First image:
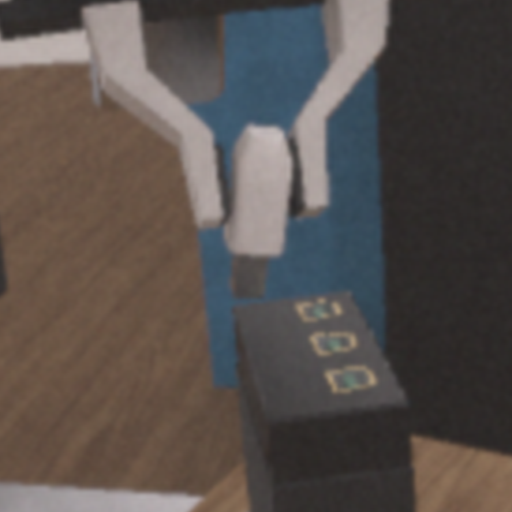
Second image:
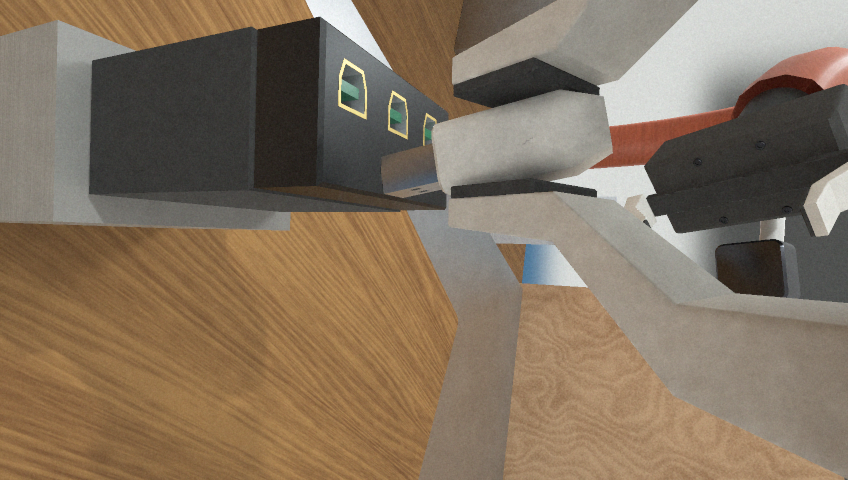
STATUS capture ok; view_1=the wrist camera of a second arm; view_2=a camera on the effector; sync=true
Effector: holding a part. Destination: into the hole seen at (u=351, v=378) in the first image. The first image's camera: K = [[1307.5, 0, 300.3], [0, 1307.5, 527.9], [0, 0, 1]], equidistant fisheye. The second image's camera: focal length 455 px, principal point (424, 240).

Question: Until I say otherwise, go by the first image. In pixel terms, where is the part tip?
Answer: (247, 293)
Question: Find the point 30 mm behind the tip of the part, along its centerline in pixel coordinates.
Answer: (260, 172)
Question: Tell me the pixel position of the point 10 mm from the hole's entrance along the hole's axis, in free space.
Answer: (349, 336)
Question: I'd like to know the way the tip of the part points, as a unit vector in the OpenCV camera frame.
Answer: [-0.12, 0.85, 0.52]
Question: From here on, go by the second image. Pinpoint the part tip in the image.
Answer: (390, 177)
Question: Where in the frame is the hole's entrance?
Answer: (430, 133)
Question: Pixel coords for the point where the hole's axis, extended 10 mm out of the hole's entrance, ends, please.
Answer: (465, 130)
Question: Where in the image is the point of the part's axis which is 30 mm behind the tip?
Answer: (547, 140)
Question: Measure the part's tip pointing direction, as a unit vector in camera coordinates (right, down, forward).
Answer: [-0.91, 0.16, 0.39]
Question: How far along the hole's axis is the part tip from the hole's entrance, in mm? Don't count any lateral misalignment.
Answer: 7.5 mm
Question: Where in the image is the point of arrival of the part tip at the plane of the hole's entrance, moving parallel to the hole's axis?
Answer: (357, 178)
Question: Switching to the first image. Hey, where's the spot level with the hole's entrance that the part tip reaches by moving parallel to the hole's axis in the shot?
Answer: (249, 322)
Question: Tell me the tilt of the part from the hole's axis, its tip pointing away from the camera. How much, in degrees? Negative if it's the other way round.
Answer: -1
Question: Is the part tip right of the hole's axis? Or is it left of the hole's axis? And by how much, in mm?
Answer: left, 22.1 mm
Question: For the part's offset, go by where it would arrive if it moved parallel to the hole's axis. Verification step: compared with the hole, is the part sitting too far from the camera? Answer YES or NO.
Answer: YES
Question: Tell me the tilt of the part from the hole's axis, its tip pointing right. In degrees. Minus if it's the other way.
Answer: -10
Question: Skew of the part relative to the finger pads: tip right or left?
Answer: left
